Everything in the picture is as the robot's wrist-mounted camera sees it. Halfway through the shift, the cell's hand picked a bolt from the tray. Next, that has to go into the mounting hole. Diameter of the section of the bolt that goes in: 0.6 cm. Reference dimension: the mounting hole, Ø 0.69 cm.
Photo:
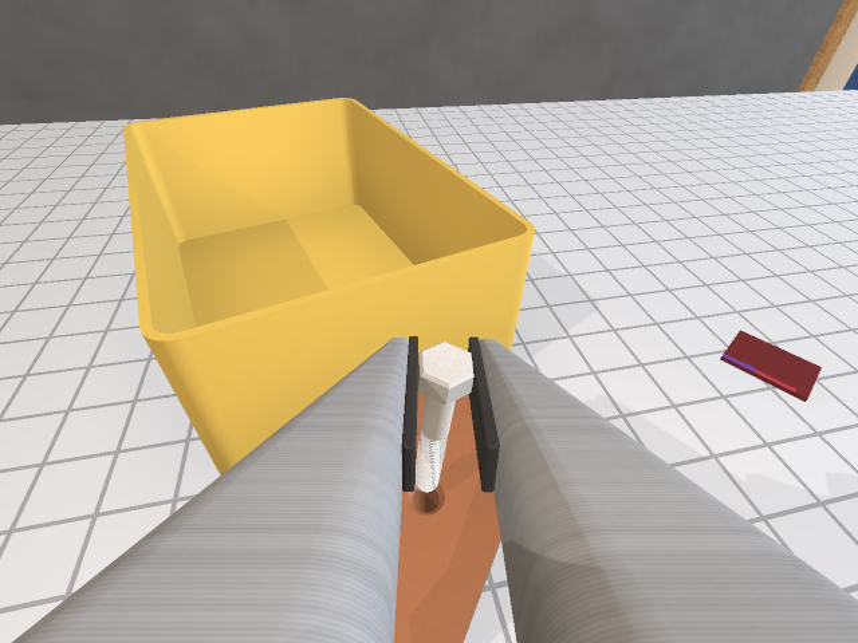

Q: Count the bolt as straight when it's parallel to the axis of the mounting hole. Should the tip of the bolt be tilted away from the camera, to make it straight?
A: No
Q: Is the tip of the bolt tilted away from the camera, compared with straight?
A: Yes
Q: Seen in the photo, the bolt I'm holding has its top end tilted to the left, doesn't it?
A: No
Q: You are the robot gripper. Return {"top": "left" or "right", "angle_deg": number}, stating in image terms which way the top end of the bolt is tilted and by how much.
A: {"top": "right", "angle_deg": 4}
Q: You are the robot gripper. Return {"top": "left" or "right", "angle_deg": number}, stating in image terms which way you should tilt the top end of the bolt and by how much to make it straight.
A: {"top": "left", "angle_deg": 4}
